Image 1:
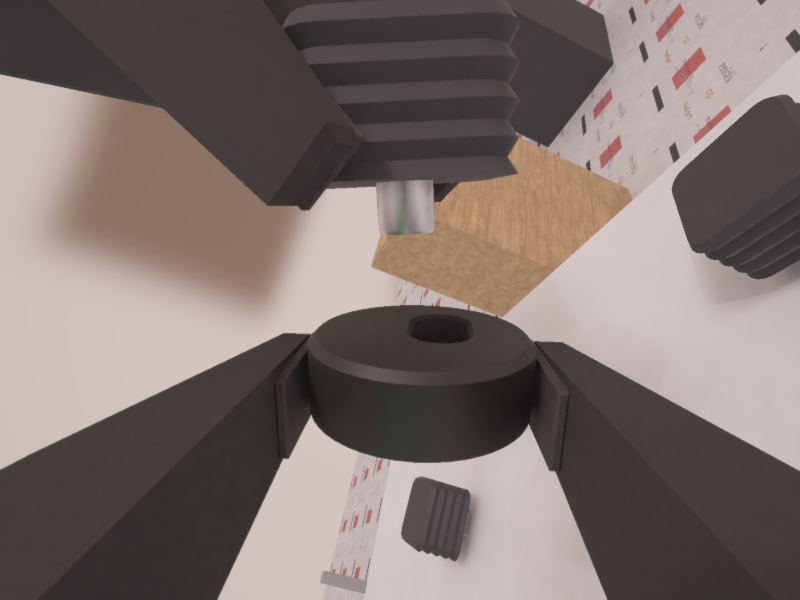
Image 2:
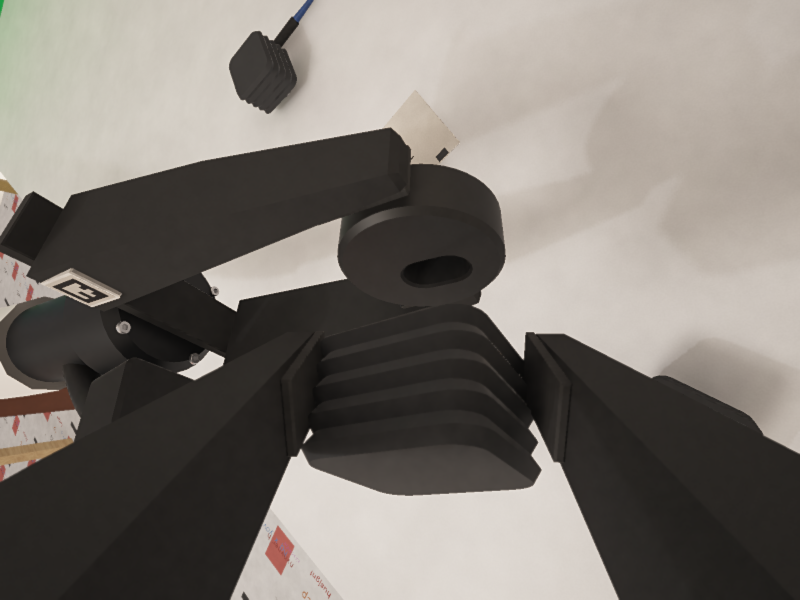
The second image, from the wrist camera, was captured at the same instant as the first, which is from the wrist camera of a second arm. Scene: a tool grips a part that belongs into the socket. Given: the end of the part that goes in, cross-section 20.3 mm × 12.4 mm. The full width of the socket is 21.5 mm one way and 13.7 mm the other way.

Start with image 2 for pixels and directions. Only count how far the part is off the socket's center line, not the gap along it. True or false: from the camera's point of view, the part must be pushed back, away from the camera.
True
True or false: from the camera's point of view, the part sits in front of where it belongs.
True
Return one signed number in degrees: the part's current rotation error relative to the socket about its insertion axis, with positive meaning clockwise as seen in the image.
-6.2
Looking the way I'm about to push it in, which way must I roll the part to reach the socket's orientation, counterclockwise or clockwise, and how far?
Clockwise, 6.2°.
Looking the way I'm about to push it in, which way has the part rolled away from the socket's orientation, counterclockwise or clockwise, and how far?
Counterclockwise, 6.2°.
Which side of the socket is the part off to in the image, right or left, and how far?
Left, 3 mm
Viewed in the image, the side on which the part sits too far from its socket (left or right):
Left
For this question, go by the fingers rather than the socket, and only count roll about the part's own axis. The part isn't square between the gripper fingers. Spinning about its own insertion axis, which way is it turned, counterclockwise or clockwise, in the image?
counterclockwise
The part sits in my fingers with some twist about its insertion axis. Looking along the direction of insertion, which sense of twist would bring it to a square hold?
Clockwise
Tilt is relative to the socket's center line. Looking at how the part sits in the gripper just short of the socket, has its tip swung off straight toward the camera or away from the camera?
Its tip has swung 3.7° away from the camera.
